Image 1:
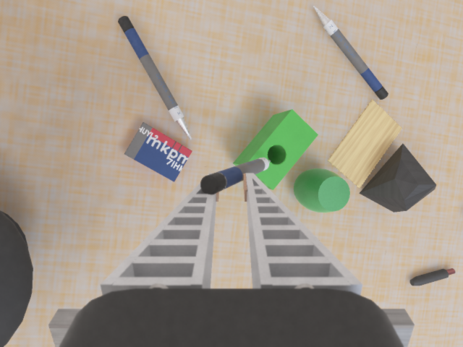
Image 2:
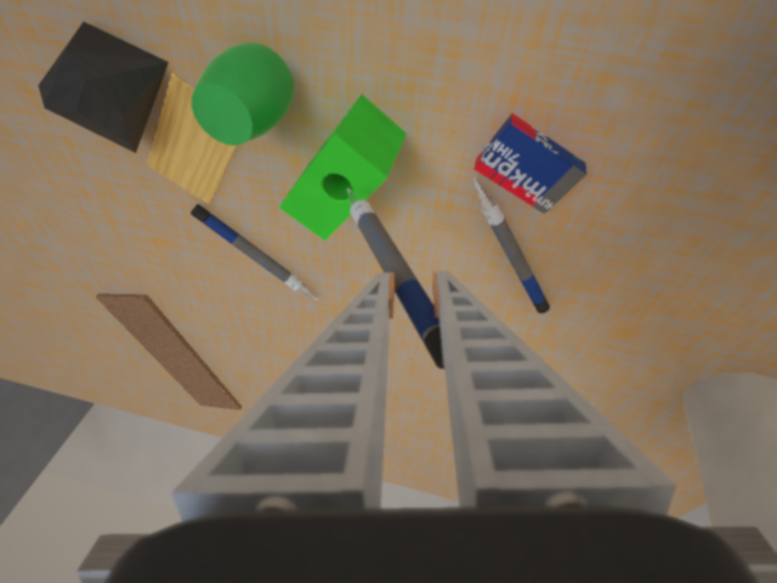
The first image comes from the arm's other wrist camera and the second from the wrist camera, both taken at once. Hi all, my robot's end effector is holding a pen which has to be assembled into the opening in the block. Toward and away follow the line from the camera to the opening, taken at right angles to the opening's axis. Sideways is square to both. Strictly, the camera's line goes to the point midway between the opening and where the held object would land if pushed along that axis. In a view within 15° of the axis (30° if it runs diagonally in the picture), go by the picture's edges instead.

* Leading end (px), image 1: (269, 161)
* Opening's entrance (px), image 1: (277, 154)
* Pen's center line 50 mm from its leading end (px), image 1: (248, 169)
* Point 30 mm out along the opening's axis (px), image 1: (293, 155)
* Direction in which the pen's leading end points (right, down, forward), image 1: [0.36, -0.14, 0.92]
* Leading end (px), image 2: (348, 189)
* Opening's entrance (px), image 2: (337, 188)
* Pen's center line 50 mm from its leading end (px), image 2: (385, 251)
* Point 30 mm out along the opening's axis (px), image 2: (314, 228)
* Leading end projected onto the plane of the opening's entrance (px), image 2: (352, 181)
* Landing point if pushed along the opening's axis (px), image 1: (266, 160)
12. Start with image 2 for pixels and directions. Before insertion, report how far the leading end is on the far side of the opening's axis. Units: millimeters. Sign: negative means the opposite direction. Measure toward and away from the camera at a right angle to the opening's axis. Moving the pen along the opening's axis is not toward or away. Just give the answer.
-8.0
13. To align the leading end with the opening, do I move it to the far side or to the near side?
Far side
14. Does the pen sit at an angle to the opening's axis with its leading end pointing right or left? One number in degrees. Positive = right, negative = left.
-26
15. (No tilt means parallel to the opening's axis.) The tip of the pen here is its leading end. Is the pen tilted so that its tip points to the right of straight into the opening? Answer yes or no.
no
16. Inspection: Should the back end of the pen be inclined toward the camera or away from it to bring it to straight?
The back end should be inclined 23° away from the camera.
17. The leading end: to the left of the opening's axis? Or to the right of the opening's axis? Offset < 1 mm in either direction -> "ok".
Right
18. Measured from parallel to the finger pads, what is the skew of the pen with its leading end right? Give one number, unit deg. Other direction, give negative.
-21
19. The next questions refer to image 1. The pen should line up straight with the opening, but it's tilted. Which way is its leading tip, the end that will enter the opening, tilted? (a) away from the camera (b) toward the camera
a
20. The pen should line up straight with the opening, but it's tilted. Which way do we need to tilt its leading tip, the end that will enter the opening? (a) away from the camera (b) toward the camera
b
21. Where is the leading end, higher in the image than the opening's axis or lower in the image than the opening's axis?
Lower
